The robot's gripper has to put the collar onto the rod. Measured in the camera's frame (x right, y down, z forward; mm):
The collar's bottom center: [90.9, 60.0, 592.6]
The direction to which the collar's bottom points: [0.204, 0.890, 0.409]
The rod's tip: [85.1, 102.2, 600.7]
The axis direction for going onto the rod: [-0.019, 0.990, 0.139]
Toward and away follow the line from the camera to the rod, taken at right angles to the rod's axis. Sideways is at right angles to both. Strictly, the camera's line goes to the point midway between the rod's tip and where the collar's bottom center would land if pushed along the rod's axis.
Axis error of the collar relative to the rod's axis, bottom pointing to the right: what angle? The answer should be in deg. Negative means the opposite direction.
+10

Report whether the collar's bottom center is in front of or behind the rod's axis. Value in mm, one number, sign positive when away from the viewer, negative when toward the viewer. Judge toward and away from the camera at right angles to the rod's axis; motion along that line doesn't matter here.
-1

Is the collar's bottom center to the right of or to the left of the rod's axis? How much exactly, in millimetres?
5 mm right

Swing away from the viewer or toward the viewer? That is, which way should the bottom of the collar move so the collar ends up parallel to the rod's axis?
toward
